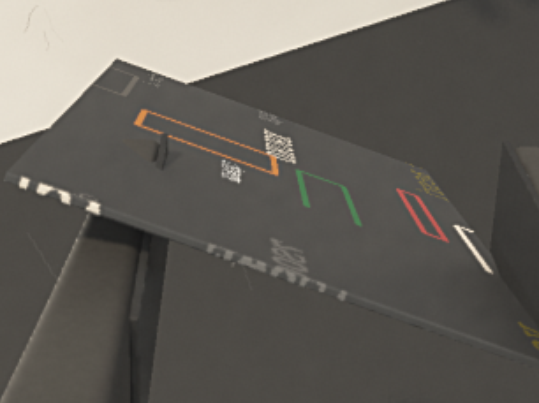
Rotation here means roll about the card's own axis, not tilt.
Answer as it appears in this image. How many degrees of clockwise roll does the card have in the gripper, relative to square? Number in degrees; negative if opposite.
19
